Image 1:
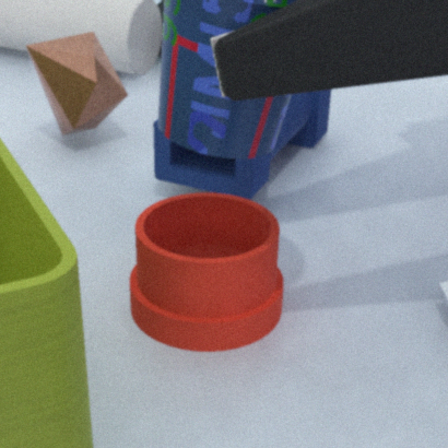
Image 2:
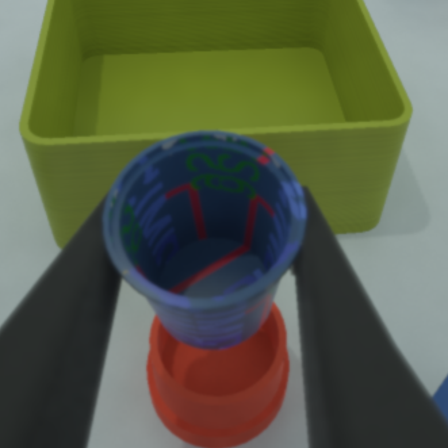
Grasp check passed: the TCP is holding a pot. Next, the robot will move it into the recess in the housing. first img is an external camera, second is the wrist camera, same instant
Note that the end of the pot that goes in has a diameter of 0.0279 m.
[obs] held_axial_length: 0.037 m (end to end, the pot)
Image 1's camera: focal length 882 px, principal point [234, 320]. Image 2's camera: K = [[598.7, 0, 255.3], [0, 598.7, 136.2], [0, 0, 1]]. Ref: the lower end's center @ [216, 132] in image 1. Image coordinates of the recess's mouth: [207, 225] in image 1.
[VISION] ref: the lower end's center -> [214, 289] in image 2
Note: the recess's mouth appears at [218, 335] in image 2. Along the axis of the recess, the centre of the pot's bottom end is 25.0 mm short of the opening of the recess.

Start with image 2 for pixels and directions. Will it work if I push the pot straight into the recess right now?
No. Swing the pot's top 2 deg right and 9 deg away from the camera, pivoting on its lower end. Shift the pot 1.6 mm away from the camera. Then slide it straight in.
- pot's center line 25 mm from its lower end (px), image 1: [236, 26]
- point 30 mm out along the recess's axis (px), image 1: [209, 111]
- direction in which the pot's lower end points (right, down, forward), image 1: [-0.19, 0.82, 0.54]
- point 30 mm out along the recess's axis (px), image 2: [218, 271]
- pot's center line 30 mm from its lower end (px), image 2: [207, 228]
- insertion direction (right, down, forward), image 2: [-0.04, 0.72, 0.70]
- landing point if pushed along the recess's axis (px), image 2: [214, 340]
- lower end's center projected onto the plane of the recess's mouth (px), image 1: [214, 226]
